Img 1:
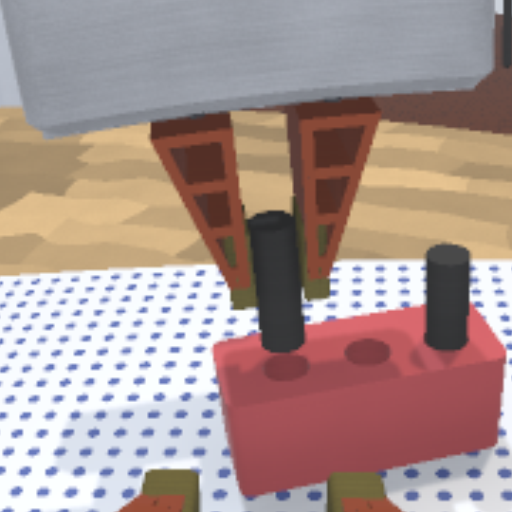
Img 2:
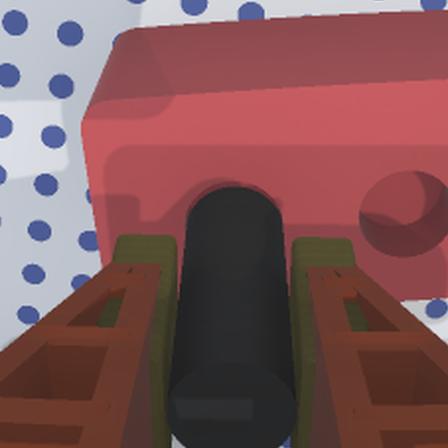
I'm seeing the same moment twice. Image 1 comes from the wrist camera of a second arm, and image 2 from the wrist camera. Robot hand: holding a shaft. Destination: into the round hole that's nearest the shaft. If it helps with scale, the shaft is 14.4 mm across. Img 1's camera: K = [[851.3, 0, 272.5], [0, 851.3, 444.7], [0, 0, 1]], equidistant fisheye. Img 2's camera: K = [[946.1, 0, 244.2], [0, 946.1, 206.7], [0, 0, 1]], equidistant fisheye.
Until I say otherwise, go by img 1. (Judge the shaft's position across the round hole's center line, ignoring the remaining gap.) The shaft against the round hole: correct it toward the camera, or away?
toward the camera
